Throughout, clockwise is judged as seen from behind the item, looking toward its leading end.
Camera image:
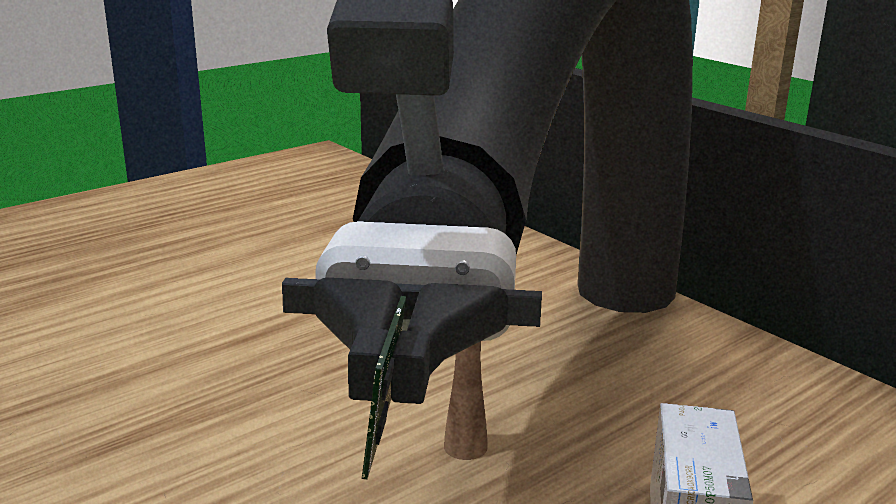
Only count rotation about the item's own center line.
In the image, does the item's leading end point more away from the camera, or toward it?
Toward

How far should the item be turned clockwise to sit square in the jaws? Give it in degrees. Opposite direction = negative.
7
